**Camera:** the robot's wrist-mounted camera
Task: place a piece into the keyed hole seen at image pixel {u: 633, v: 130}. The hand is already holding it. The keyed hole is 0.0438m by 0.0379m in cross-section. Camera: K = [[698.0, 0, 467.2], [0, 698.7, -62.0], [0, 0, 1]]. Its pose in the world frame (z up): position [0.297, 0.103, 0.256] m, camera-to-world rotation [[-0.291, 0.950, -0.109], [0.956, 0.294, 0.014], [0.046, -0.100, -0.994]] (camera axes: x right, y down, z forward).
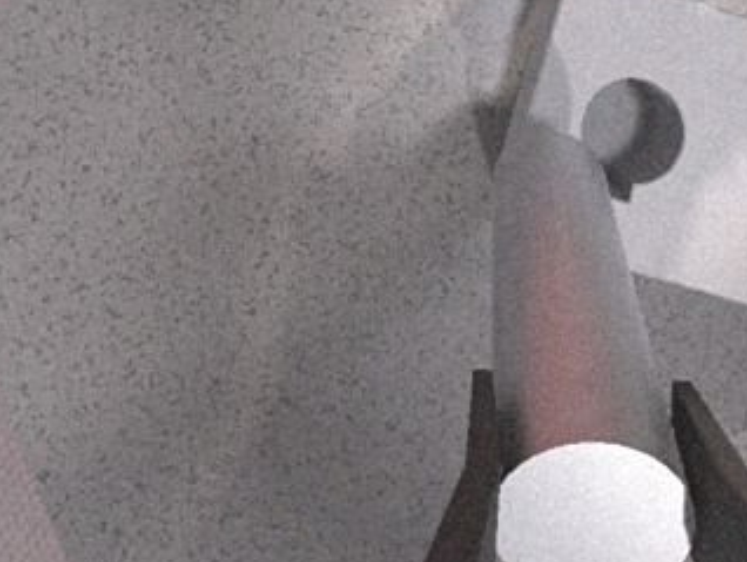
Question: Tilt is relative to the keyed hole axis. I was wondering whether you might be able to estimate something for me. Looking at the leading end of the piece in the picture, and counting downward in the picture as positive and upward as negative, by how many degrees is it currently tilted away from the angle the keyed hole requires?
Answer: -19°
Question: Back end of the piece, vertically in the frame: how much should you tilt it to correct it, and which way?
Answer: 19°, up
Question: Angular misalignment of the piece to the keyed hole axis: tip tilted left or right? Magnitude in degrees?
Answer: 5° right
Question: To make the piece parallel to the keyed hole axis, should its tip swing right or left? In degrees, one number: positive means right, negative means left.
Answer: -5
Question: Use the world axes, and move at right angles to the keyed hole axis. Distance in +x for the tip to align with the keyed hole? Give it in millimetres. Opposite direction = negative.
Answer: -22.4
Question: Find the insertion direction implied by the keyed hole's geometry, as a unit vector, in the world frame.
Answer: [0.00, 0.00, -1.00]
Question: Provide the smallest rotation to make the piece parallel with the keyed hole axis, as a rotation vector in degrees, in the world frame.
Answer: [1, -20, 0]
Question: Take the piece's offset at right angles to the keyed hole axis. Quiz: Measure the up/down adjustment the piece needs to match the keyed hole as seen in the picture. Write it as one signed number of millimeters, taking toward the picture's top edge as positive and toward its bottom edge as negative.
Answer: +13.0 mm
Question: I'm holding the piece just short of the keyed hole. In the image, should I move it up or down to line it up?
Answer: up
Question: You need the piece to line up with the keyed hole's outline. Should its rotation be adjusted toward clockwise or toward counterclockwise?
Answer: It should be adjusted toward clockwise.
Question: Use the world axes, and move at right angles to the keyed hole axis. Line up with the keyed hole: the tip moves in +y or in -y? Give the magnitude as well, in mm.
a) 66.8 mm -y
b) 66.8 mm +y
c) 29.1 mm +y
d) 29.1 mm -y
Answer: c
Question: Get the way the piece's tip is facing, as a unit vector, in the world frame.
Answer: [-0.34, -0.02, -0.94]
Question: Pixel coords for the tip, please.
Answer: [548, 181]
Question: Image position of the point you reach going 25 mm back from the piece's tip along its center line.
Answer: [554, 229]
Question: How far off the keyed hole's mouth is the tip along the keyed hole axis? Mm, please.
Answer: Can't tell exactly at this size: roughly 0 to 23 mm. A closer look would help.
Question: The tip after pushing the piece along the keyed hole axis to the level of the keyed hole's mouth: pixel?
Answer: [539, 168]
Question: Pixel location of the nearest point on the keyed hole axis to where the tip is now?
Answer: [649, 140]
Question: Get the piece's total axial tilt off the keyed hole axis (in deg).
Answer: 20
